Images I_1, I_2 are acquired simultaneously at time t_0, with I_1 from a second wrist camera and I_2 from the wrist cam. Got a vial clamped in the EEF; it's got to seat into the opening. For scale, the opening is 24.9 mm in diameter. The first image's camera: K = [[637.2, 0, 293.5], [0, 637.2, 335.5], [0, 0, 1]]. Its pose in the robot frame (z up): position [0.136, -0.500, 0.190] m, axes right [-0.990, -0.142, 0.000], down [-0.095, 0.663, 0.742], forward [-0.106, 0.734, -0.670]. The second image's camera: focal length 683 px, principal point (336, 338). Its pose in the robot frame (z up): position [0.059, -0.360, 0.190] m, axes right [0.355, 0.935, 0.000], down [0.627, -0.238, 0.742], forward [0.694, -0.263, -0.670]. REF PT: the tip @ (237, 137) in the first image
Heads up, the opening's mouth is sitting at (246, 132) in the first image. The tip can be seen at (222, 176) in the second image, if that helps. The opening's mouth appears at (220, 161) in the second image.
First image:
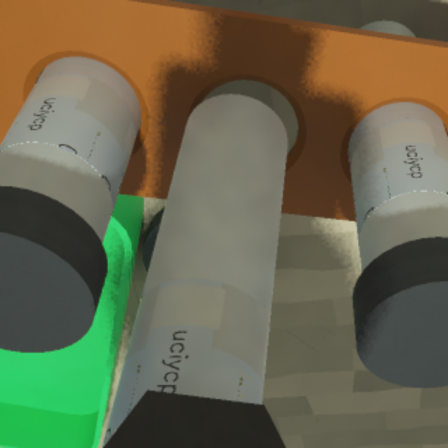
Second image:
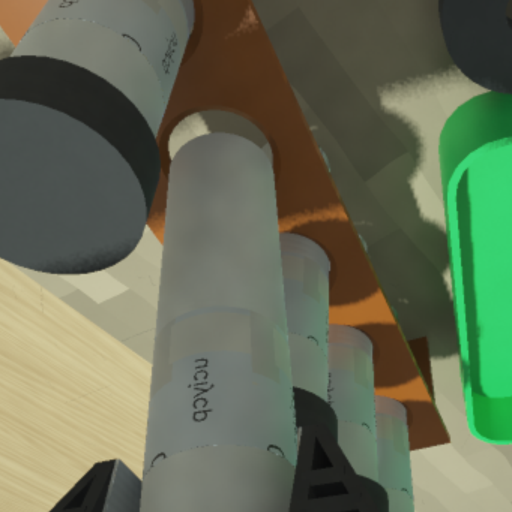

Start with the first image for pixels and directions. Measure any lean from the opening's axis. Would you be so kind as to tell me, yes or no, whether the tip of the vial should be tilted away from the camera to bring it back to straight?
Yes
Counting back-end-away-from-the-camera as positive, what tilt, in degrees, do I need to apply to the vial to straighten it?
-6 degrees
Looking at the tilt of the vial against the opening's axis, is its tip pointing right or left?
Right
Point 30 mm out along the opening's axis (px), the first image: (239, 207)
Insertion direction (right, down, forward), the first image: [0.00, -0.74, 0.67]
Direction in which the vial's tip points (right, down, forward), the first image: [0.06, -0.80, 0.60]
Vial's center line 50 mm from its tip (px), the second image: (222, 330)
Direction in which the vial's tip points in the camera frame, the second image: [-0.11, -0.74, 0.66]
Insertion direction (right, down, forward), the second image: [0.00, -0.74, 0.67]
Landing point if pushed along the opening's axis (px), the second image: (223, 168)
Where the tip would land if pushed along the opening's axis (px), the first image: (238, 130)
